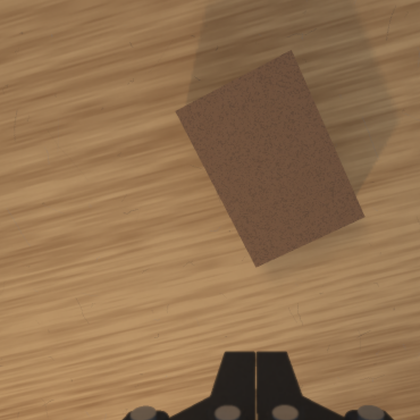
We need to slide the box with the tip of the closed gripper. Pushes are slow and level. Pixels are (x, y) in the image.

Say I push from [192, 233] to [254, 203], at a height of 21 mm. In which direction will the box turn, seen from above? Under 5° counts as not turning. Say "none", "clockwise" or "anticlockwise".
anticlockwise
